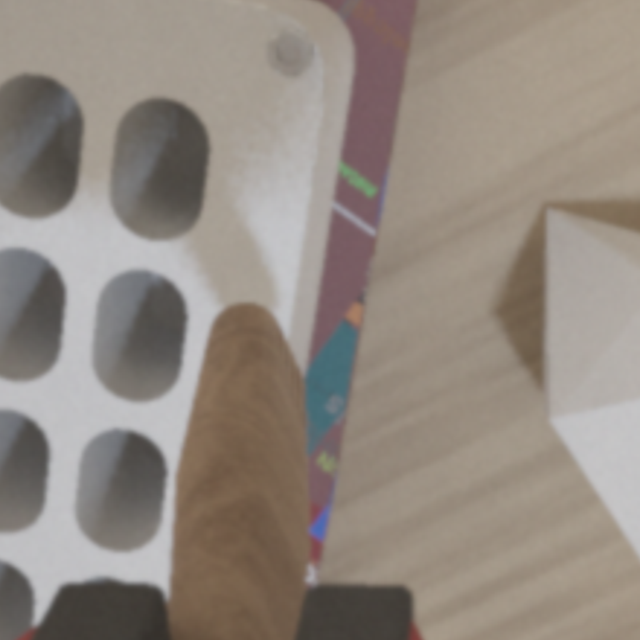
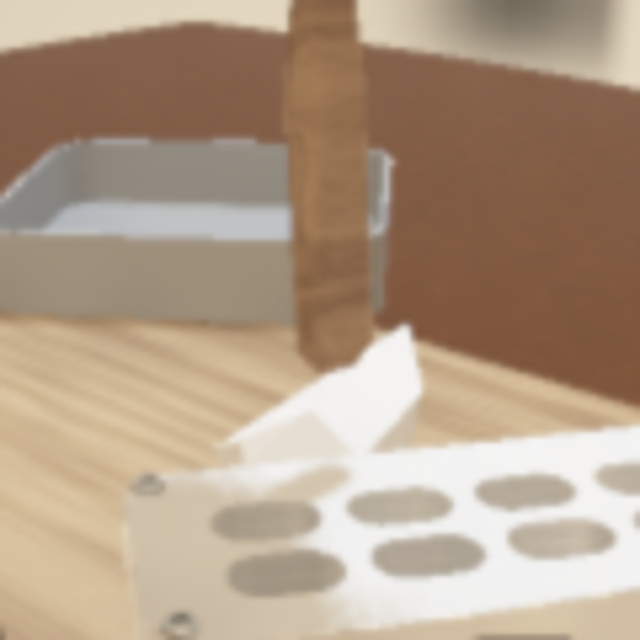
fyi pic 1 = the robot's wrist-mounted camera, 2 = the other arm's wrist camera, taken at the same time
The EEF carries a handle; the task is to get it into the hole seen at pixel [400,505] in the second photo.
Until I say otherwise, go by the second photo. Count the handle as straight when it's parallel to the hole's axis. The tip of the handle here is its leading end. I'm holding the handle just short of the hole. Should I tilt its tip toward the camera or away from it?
Away from the camera.

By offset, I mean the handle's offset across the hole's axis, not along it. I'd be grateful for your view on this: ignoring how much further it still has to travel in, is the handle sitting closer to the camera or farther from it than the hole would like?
farther

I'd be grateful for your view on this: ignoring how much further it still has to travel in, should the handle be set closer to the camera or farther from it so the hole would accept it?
closer

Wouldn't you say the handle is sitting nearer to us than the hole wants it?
No

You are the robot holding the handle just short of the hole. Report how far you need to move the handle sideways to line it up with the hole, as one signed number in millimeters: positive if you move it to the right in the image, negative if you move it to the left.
+12.5 mm

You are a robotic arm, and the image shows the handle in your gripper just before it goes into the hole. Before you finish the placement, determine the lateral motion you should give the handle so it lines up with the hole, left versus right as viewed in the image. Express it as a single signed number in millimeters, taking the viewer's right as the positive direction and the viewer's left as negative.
+12.5 mm

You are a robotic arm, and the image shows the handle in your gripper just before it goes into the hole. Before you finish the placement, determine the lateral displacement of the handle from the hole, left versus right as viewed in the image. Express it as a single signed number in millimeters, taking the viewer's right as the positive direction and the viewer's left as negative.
-12.5 mm

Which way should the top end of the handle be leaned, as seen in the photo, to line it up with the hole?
Right

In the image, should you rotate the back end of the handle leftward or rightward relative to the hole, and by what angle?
Rightward, 4°
